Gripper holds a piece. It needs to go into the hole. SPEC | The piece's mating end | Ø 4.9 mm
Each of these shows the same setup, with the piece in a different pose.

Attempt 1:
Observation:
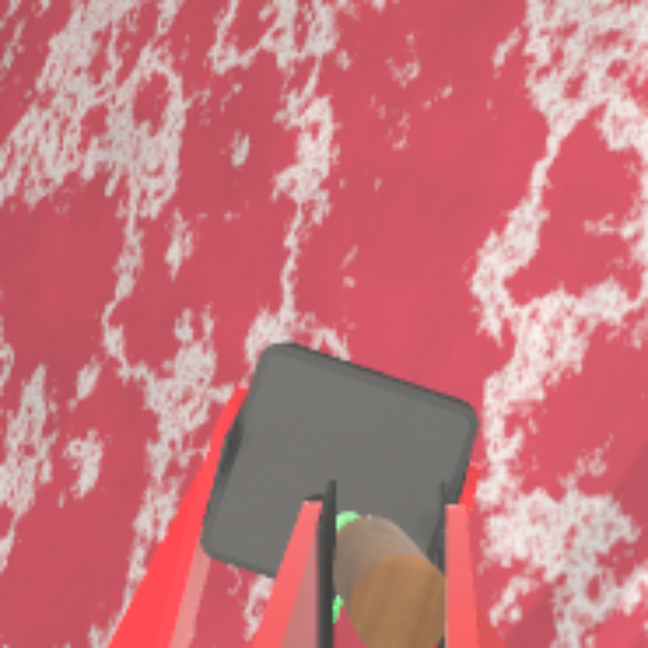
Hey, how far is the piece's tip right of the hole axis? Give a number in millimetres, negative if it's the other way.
+5

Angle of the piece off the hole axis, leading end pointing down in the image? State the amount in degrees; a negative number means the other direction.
+1

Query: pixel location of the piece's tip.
(348, 528)

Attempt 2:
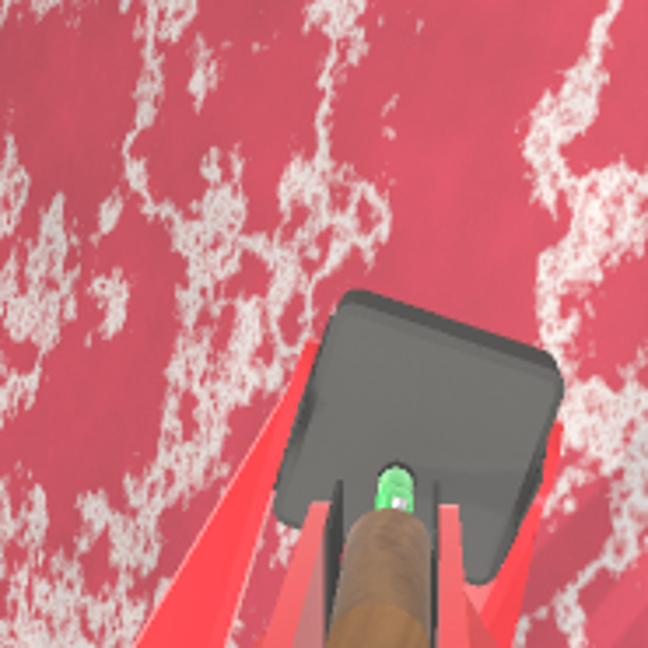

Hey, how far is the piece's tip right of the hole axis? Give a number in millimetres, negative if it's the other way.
0

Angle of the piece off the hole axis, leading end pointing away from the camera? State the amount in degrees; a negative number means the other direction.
0

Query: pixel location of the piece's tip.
(396, 483)

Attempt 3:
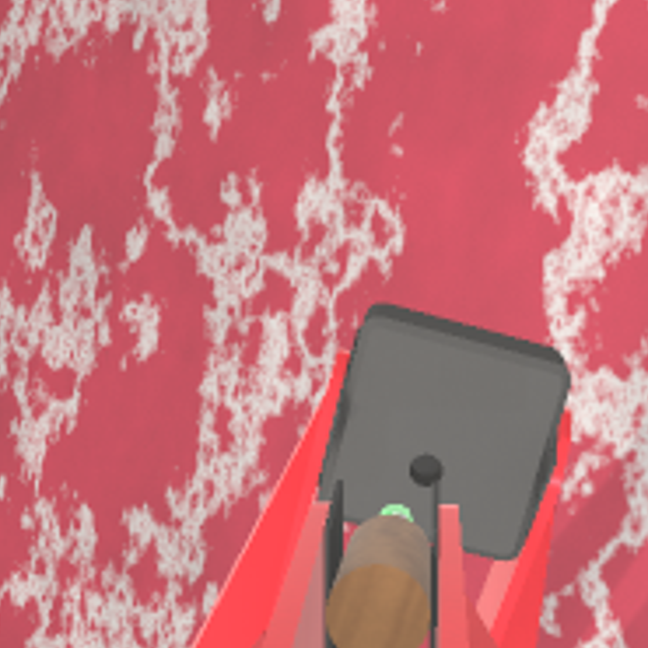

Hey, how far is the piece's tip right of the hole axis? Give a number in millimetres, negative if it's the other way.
-4

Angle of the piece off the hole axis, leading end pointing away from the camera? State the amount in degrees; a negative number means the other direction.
+9

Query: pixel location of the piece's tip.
(395, 520)

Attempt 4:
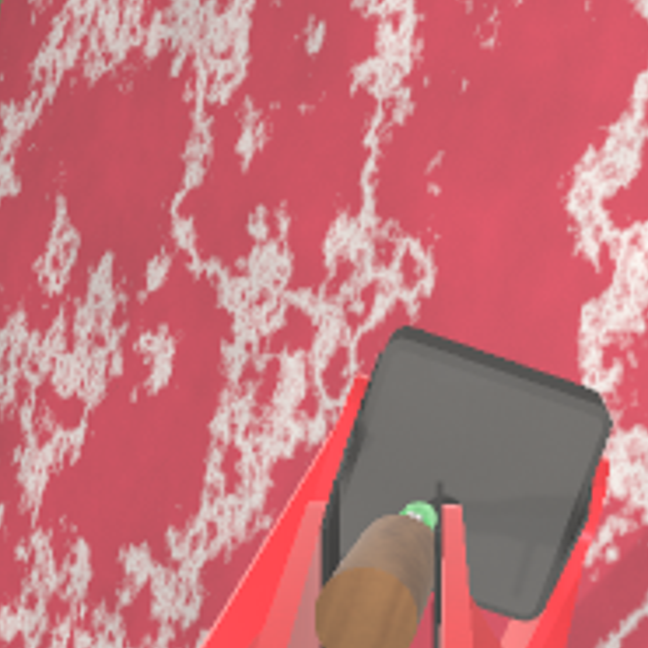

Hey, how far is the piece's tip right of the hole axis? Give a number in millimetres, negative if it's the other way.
-3

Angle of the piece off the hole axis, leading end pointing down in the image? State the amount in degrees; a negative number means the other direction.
+5

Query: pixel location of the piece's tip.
(419, 517)

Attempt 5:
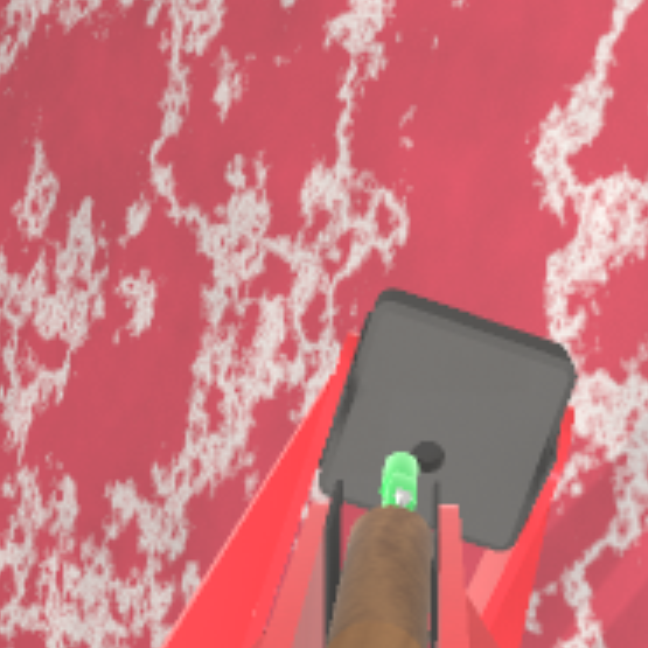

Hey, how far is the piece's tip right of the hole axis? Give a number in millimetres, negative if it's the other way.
-3

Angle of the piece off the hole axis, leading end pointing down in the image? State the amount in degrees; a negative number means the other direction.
-4

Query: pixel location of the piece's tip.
(401, 467)
